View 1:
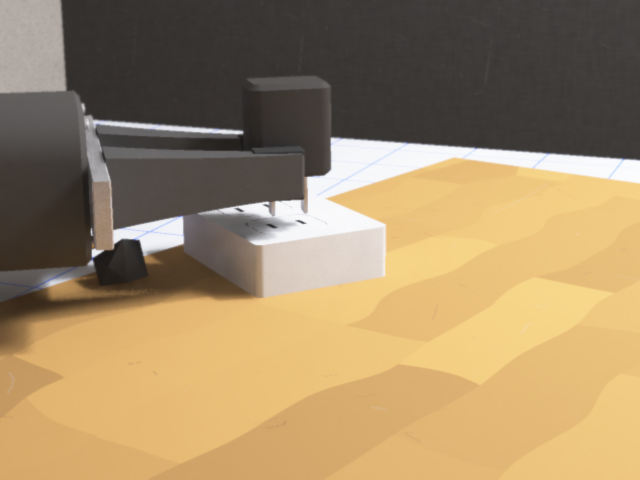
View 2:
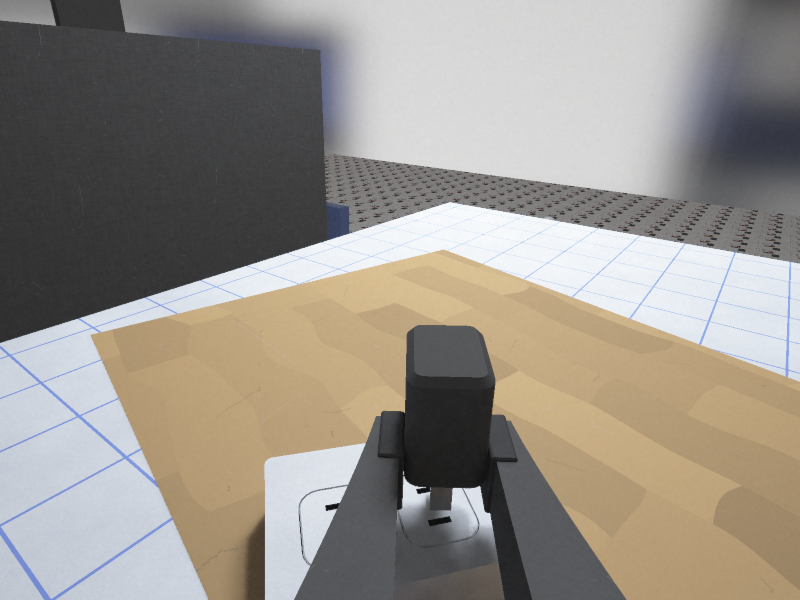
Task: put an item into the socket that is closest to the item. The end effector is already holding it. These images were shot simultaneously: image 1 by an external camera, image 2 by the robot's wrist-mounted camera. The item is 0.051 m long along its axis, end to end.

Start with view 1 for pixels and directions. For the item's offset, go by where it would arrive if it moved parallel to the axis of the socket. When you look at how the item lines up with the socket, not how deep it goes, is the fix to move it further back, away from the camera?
Yes
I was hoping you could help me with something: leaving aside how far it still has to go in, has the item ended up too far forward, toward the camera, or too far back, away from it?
forward
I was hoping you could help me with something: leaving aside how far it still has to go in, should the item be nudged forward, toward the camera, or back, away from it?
back
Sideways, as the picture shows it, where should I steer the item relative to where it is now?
Further left
